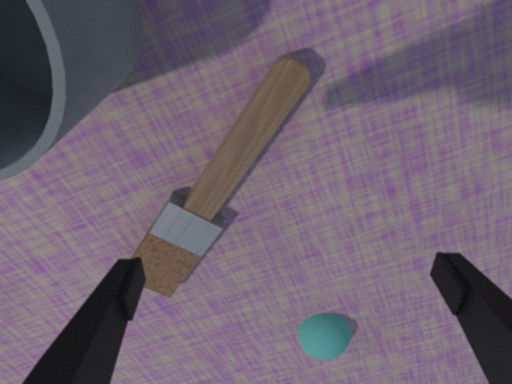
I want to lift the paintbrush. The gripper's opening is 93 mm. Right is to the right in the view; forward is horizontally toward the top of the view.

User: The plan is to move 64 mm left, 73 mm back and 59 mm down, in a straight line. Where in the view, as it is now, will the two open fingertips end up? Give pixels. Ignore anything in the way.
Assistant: (75, 291) and (241, 288)

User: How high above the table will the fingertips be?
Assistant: 41 mm

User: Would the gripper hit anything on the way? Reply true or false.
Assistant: false

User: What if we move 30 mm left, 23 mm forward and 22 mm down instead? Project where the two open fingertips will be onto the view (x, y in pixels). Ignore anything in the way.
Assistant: (62, 174) and (335, 169)

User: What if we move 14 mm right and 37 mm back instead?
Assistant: (195, 341) and (443, 336)

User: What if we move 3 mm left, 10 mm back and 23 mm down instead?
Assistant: (156, 244) and (394, 240)

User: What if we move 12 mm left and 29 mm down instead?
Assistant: (130, 216) and (369, 212)
